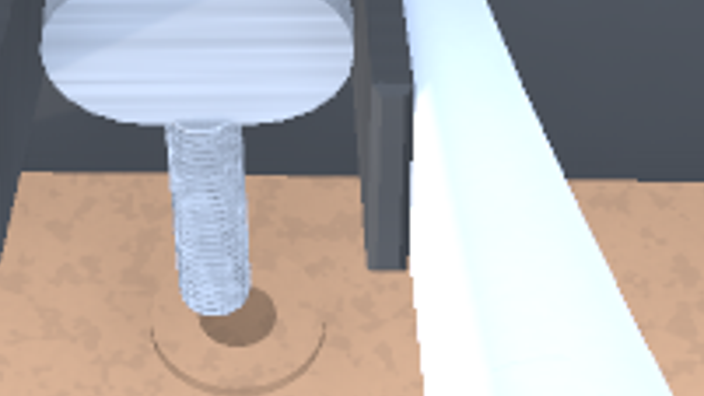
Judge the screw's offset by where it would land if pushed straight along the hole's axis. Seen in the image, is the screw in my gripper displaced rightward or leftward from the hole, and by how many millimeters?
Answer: Leftward, 1.5 mm

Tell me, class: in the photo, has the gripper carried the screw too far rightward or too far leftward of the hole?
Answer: It has carried it too far leftward.

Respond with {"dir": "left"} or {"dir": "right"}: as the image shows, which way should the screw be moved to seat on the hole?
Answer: {"dir": "right"}

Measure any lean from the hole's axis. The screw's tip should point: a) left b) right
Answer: a

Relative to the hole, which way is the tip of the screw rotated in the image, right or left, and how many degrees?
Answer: Right, 2 degrees
